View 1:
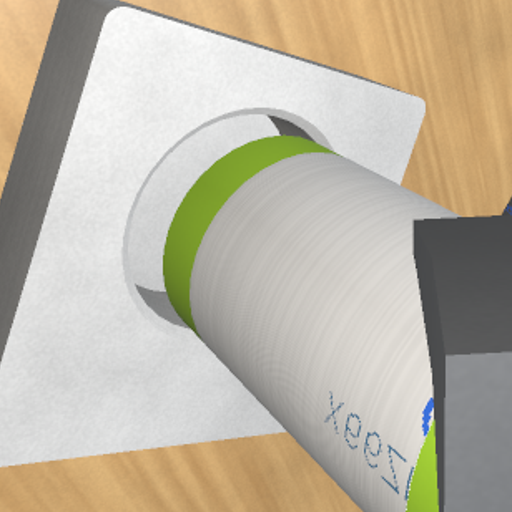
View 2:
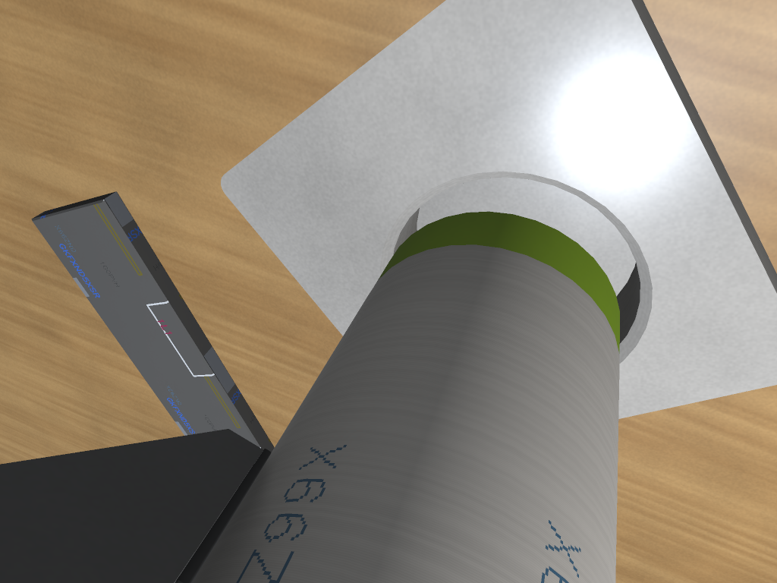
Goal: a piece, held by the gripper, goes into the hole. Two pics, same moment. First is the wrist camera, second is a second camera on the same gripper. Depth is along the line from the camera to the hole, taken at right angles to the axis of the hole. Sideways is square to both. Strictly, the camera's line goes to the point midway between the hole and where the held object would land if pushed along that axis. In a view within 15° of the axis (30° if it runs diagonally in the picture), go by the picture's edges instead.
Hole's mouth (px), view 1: (244, 228)
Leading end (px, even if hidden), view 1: (261, 236)
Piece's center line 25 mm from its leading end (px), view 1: (329, 286)
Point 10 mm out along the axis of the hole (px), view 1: (268, 246)
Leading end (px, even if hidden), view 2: (494, 311)
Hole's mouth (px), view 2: (505, 296)
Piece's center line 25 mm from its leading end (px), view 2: (467, 399)
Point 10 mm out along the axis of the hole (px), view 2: (497, 326)
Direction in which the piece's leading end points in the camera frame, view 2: [0.33, -0.56, 0.76]
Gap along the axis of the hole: 4.4 mm
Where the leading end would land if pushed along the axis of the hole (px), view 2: (498, 299)
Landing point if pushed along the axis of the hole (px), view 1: (250, 228)
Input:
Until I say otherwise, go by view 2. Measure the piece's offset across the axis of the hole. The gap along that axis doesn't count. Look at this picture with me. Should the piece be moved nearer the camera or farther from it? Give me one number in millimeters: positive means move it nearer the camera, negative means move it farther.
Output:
+1.2 mm
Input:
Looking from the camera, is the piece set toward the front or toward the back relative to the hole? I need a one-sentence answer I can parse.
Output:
It is set toward the back.
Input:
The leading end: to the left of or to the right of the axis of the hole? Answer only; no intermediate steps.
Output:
Left
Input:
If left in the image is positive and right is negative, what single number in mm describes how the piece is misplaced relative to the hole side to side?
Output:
+1.2 mm
